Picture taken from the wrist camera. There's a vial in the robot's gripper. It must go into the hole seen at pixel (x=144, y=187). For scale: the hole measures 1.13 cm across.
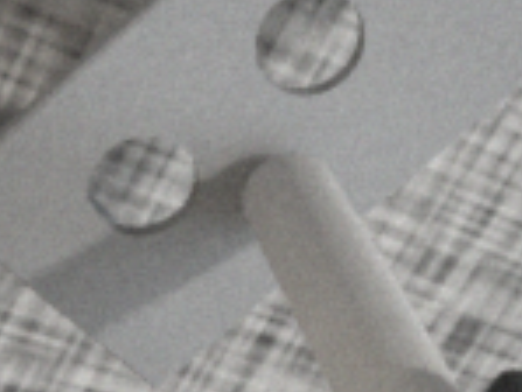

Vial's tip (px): (286, 191)
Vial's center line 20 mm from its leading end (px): (344, 297)
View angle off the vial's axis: 33.5°
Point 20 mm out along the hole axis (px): (188, 293)
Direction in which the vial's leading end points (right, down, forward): [-0.32, -0.60, 0.73]
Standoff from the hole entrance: 1.9 mm
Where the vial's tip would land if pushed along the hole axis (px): (281, 182)

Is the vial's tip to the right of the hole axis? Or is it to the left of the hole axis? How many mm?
12.8 mm right

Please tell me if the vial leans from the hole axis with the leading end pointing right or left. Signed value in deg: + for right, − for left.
0.4

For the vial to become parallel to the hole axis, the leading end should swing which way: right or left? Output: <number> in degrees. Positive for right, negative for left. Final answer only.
-0.4

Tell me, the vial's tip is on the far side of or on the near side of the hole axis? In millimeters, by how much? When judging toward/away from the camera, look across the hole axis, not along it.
6.6 mm to the far side

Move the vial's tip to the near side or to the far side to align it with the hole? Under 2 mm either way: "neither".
Near side
